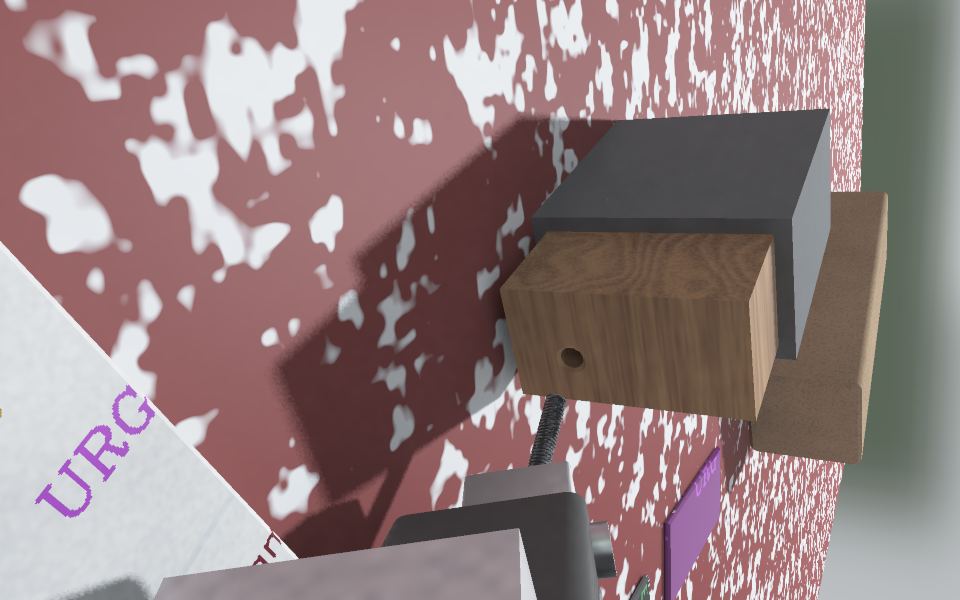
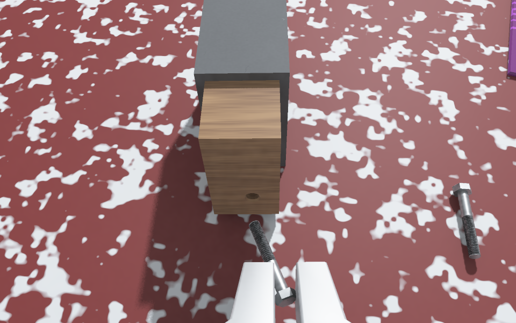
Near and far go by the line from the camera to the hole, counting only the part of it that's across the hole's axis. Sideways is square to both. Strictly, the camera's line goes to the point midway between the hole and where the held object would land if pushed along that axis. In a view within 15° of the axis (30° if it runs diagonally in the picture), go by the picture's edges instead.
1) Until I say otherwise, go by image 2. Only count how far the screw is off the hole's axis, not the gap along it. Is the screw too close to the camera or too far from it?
Too close

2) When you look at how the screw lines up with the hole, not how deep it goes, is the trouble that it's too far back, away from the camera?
No

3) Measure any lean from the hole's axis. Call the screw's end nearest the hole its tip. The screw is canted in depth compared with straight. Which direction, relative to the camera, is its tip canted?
Away from the camera

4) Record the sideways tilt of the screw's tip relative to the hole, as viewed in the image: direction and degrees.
Left, 21°
